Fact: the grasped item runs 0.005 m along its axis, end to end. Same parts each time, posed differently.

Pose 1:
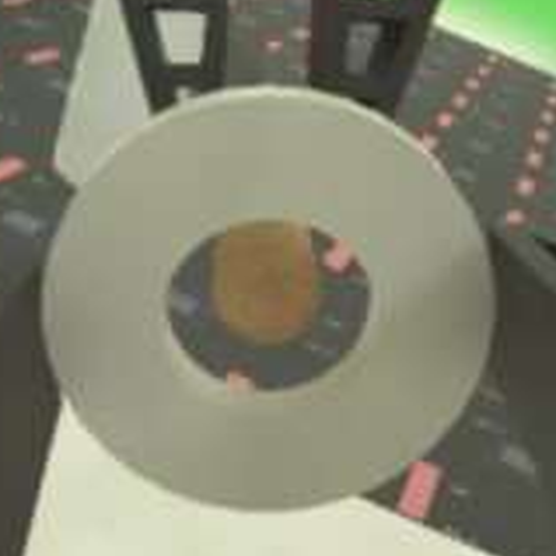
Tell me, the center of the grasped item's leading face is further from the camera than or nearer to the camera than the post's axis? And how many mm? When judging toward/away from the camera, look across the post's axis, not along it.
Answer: 0 mm

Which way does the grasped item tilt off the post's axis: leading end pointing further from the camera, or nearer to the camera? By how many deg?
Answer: 0°

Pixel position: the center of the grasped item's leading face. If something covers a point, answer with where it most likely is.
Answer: (268, 300)

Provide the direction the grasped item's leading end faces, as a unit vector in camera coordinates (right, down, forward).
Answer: [-0.10, -0.21, 0.97]

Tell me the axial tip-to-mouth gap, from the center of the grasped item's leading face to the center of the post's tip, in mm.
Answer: 1

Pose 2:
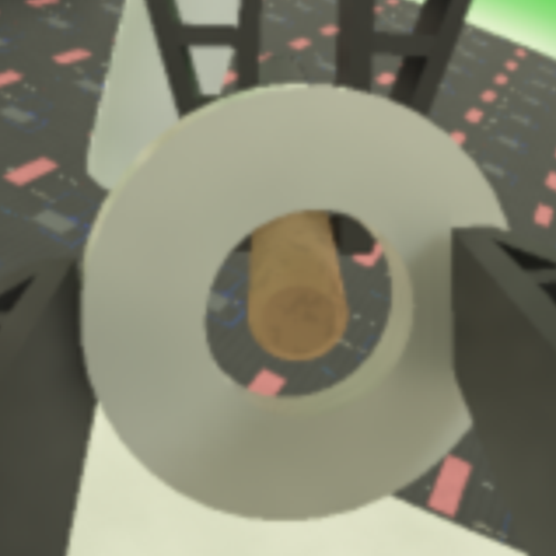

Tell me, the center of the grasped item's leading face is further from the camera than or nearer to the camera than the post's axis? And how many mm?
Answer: 5 mm nearer

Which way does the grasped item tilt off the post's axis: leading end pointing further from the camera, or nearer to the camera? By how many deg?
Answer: 6° further

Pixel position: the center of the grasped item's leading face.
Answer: (296, 301)

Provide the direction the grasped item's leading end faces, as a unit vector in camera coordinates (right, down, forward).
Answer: [-0.30, -0.08, 0.95]

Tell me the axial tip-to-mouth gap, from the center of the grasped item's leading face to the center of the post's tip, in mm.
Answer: 8

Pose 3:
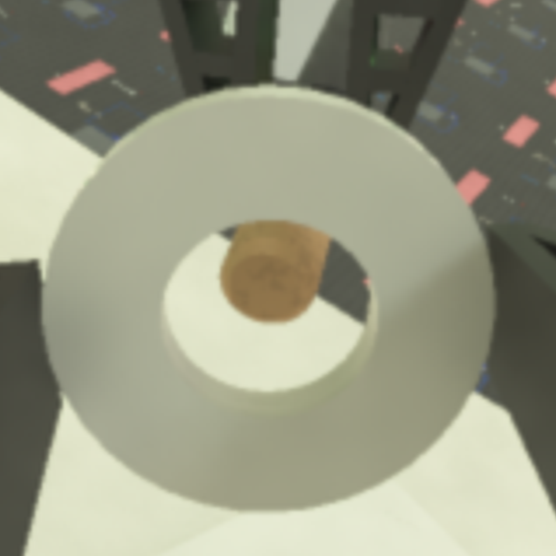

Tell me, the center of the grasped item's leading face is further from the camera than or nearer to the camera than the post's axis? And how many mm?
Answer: 4 mm nearer

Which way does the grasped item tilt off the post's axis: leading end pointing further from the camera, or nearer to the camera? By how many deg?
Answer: 11° further

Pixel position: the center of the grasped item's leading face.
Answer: (268, 300)

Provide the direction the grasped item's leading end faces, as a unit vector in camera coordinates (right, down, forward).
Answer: [-0.10, -0.21, 0.97]

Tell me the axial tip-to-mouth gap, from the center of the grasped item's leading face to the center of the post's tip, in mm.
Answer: 8

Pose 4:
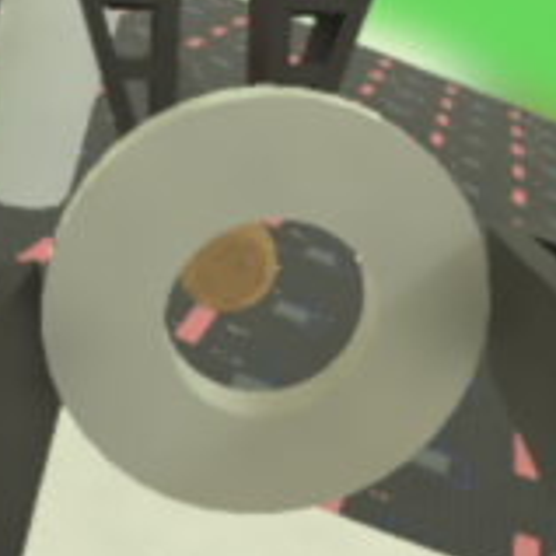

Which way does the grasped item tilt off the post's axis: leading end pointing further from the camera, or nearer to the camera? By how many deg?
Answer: 0°

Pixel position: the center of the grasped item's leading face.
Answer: (264, 300)

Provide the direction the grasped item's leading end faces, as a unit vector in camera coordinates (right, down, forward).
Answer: [-0.21, -0.20, 0.96]

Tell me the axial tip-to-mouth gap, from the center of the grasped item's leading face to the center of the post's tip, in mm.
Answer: 10

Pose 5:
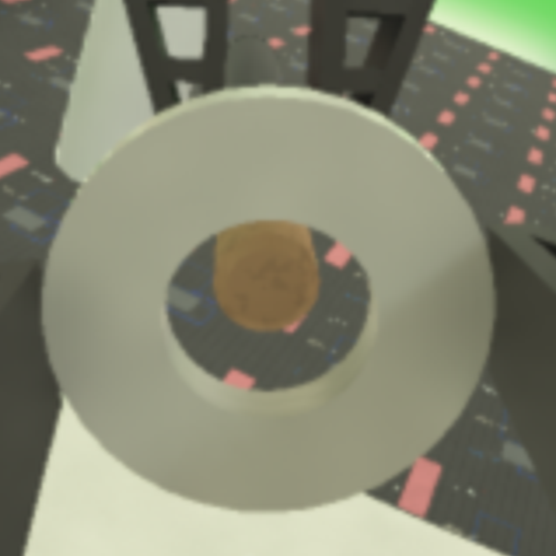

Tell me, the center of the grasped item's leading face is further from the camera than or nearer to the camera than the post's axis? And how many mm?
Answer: 0 mm

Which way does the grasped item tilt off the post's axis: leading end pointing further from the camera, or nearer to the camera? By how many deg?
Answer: 0°

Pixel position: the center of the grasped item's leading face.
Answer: (268, 300)

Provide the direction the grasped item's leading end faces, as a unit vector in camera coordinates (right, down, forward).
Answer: [-0.10, -0.21, 0.97]

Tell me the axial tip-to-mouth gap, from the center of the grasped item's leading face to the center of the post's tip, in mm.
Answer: 3
